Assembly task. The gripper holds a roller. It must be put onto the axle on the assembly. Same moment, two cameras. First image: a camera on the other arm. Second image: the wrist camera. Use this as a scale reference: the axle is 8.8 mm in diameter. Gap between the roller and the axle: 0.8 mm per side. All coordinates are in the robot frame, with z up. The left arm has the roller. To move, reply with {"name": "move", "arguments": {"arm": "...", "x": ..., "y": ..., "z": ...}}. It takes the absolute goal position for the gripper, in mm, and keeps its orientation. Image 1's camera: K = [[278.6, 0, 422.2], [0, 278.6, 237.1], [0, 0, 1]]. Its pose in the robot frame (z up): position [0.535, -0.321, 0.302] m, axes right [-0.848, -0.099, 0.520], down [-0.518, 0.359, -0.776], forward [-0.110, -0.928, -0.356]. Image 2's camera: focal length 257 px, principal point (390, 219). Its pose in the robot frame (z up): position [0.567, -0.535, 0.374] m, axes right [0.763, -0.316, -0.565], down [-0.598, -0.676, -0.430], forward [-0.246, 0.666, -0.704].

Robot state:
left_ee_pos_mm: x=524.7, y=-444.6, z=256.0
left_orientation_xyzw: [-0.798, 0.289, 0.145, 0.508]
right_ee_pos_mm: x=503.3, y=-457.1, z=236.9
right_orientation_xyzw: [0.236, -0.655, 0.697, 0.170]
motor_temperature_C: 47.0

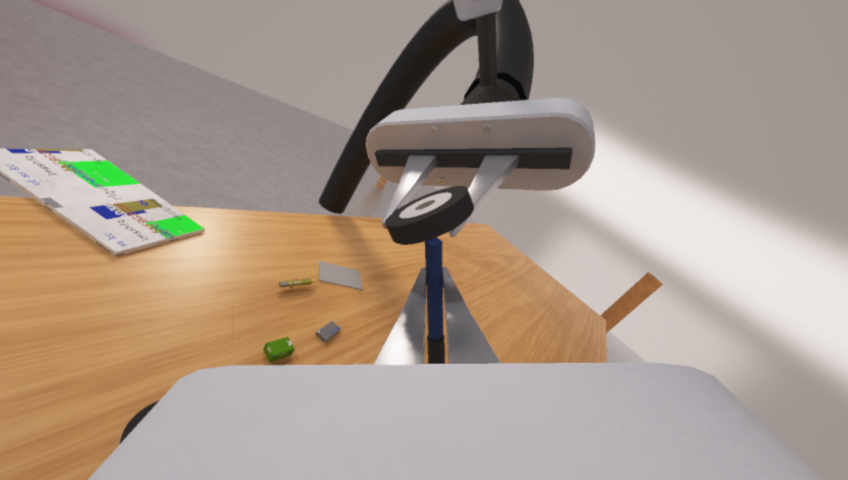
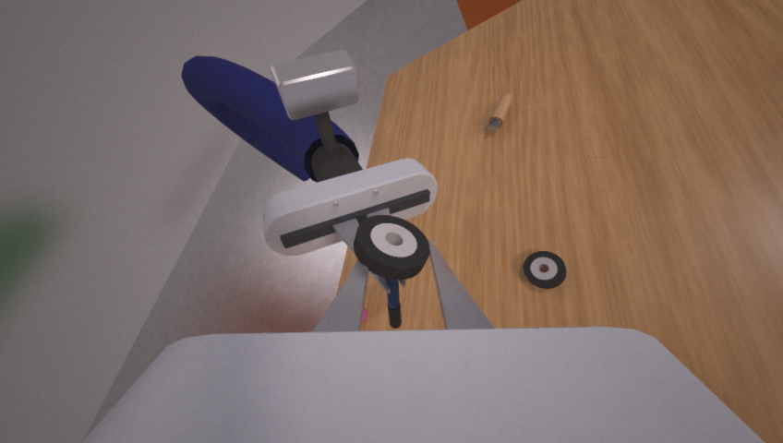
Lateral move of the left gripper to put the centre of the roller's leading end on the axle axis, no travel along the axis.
{"name": "move", "arguments": {"arm": "left", "x": 524.6, "y": -444.8, "z": 256.0}}

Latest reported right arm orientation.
[0.236, -0.655, 0.697, 0.170]
